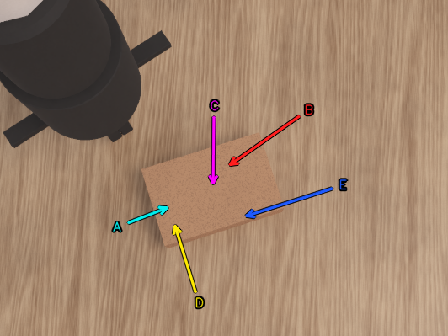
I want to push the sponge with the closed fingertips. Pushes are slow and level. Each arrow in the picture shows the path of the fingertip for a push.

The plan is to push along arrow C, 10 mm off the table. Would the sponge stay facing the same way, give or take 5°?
Yes.
